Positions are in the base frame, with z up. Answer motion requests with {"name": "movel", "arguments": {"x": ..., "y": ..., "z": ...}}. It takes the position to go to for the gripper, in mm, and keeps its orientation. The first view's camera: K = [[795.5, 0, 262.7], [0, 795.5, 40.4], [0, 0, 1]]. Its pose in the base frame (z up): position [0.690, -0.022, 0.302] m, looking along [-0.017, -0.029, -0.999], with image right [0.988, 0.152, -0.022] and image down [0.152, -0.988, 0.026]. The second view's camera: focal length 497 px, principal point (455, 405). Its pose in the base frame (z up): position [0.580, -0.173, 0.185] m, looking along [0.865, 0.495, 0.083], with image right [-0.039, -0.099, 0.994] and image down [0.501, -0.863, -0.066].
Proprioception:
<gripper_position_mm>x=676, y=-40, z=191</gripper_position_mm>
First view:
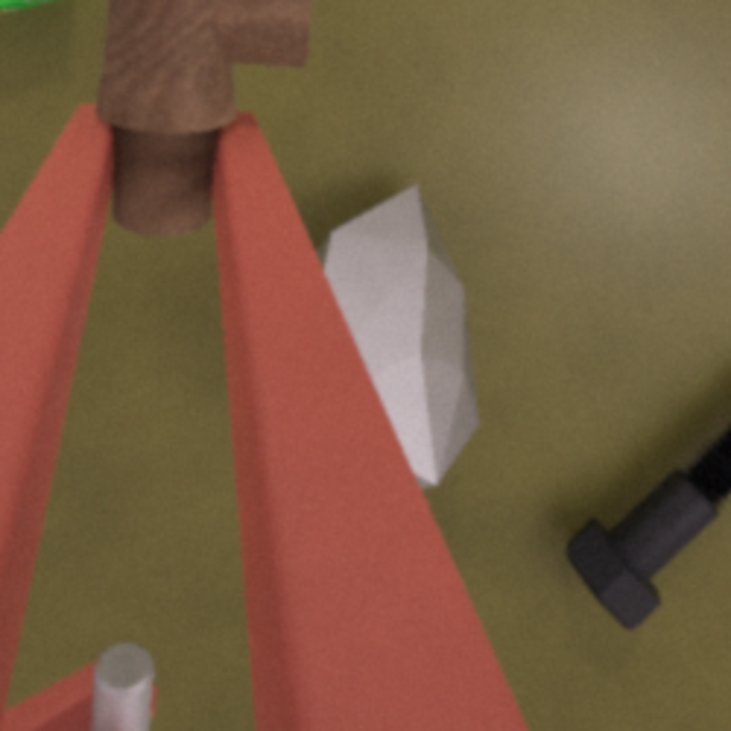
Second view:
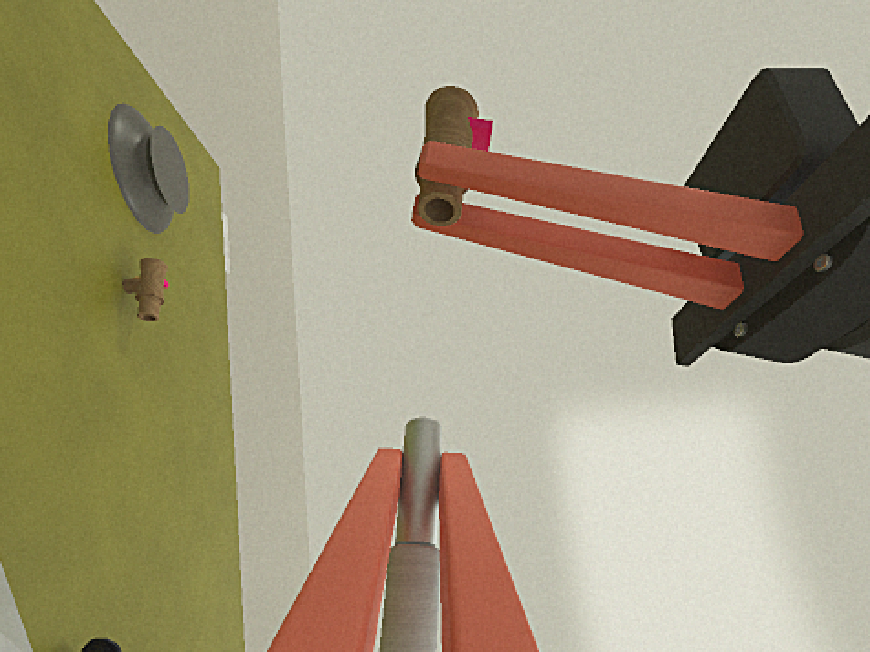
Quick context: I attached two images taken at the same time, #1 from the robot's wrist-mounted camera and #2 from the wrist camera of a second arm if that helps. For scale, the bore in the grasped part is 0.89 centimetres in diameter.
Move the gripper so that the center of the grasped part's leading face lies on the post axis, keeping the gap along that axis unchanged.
{"name": "movel", "arguments": {"x": 674, "y": -40, "z": 191}}
